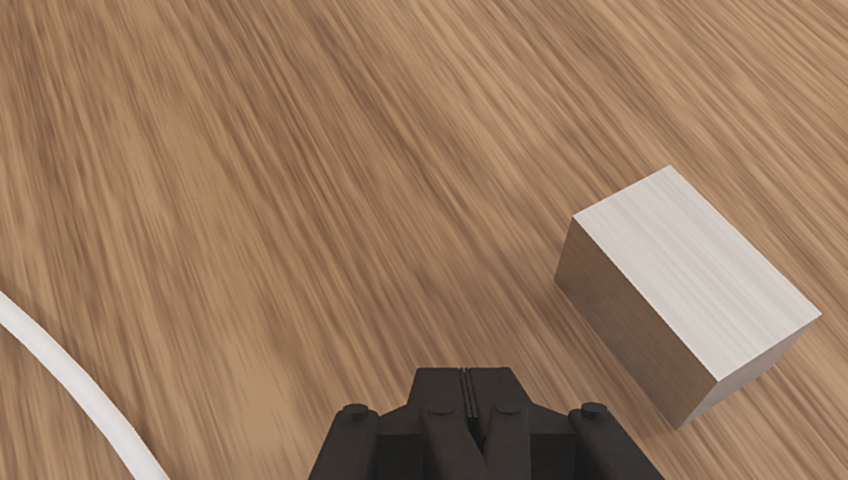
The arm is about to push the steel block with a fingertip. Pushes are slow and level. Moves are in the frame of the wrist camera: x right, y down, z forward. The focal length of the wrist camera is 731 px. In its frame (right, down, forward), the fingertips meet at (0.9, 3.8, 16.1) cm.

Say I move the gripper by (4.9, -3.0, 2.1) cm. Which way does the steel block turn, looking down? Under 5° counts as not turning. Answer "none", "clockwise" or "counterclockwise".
clockwise
